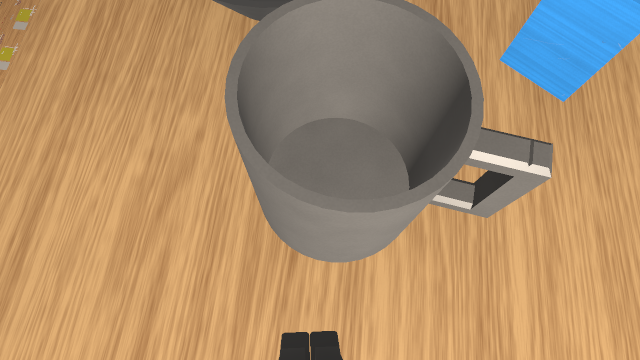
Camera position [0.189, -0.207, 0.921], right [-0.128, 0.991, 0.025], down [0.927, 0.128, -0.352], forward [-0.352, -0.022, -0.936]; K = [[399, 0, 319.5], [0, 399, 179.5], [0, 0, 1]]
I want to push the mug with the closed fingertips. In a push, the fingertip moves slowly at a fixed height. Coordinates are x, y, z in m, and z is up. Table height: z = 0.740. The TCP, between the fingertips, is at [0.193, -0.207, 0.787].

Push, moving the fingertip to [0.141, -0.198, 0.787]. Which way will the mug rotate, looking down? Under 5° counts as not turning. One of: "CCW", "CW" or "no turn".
no turn

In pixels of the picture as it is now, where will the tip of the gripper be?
[354, 190]
